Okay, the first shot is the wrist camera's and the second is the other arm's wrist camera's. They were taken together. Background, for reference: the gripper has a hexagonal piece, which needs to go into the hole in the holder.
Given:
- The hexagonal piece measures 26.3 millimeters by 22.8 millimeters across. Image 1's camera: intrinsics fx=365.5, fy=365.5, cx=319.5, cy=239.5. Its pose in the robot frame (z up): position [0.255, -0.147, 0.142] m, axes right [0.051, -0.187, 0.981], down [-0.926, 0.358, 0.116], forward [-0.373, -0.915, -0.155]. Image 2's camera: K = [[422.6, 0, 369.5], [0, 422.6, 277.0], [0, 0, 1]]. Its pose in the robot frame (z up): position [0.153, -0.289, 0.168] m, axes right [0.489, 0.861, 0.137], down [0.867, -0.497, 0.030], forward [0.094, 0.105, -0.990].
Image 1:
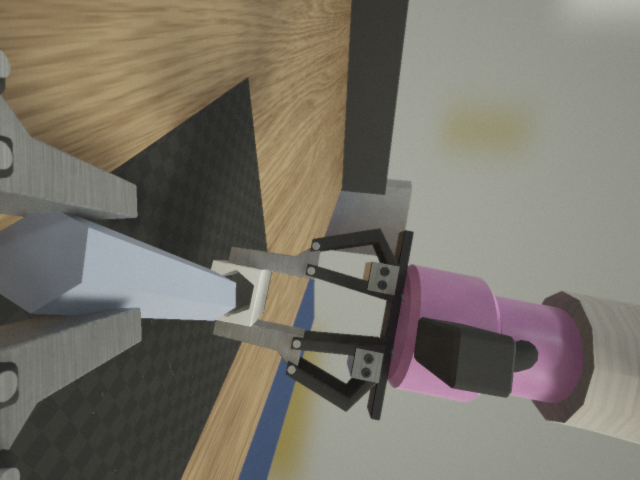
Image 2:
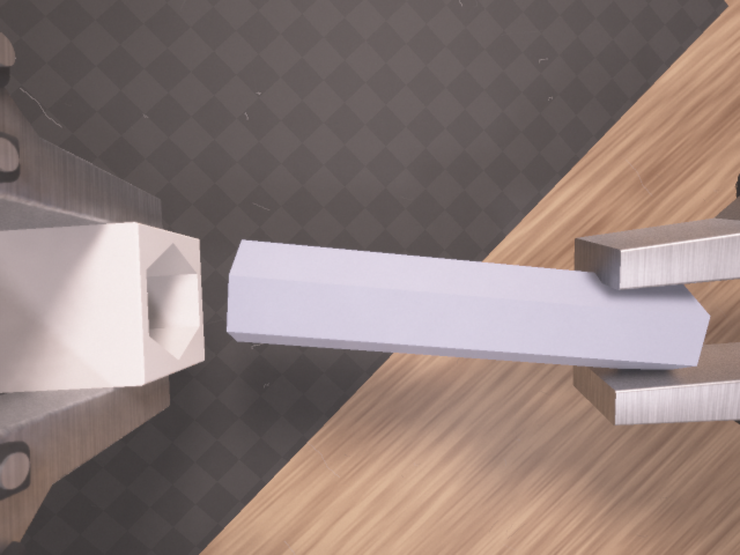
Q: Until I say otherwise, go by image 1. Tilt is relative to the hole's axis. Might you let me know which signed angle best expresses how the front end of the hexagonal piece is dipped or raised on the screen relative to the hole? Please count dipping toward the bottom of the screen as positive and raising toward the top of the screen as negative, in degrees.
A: +9°
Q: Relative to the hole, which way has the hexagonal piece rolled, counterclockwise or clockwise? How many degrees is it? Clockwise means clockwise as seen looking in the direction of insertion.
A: 13° counterclockwise
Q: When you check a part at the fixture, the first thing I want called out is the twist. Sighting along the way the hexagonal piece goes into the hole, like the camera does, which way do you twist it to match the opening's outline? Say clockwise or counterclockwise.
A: clockwise
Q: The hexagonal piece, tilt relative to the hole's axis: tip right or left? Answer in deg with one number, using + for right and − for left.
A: 6
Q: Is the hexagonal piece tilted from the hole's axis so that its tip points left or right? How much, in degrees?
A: 6° right
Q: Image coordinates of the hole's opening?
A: (231, 293)
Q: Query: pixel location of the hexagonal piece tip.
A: (215, 295)
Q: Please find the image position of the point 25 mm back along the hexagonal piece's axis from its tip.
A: (196, 291)
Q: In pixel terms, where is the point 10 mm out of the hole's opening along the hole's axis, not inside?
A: (227, 294)
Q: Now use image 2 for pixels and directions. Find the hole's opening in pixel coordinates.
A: (176, 301)
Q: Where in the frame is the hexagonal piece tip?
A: (239, 291)
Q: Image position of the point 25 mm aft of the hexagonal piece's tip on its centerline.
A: (338, 300)
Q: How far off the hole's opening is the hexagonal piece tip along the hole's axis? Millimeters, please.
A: 13 mm
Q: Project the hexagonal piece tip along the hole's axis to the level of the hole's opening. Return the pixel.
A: (187, 294)
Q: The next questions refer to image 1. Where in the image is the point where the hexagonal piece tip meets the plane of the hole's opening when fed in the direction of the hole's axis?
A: (221, 293)
